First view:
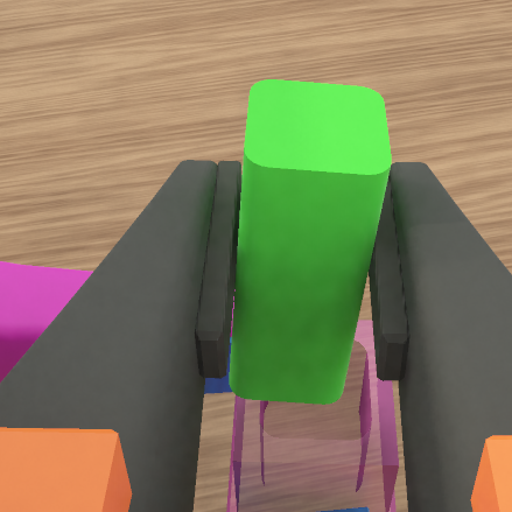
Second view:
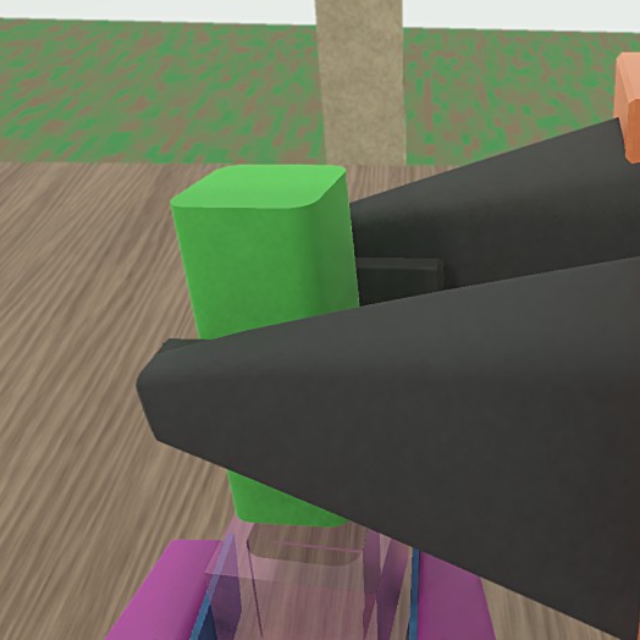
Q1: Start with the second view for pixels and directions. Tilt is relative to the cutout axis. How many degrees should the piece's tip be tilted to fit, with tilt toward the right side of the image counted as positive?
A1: -2.8°
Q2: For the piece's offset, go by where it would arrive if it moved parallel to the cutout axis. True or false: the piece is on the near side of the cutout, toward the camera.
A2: True
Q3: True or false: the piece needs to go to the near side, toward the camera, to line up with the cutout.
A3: False
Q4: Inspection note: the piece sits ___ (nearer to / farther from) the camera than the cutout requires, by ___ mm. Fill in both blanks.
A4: Nearer to, 3.3 mm
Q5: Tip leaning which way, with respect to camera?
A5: Toward the camera.
